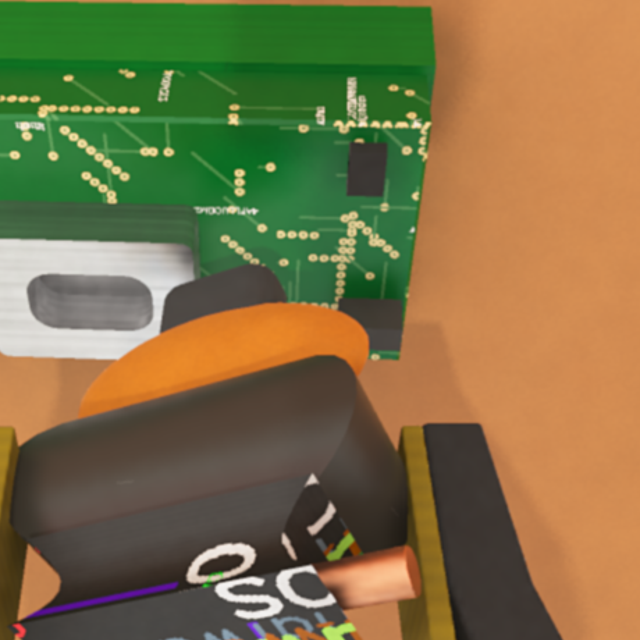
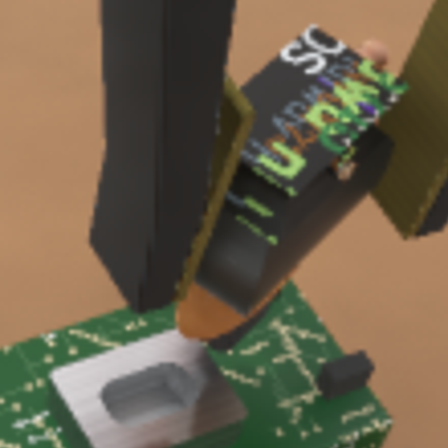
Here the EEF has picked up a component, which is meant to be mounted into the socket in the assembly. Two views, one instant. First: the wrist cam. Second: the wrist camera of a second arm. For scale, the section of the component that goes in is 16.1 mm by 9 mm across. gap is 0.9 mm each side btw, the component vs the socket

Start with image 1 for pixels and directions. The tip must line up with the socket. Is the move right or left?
left
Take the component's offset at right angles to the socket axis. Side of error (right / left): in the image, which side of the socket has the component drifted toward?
Right
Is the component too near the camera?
Yes
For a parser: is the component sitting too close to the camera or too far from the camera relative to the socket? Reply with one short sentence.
It is too close to the camera.
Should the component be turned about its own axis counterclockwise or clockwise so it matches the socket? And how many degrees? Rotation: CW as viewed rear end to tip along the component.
24° clockwise
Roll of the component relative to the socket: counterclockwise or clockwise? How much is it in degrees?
24° counterclockwise
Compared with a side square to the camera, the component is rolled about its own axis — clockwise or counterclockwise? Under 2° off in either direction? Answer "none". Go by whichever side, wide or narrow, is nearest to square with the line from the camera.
counterclockwise
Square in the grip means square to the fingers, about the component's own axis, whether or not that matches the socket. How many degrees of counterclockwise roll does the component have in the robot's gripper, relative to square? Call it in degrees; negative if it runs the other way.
25
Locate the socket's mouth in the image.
[90, 303]
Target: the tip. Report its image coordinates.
[225, 296]
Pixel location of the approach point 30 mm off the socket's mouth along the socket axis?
[55, 469]
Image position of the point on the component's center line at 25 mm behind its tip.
[212, 440]
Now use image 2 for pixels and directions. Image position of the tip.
[229, 320]
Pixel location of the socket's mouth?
[149, 394]
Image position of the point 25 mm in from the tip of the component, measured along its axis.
[261, 227]
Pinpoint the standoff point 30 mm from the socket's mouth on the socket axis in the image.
[182, 285]
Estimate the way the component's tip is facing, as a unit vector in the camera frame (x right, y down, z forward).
[-0.14, 0.52, 0.84]
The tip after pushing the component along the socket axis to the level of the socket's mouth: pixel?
[223, 336]
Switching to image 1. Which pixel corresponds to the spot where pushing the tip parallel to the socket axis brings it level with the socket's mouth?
[227, 273]
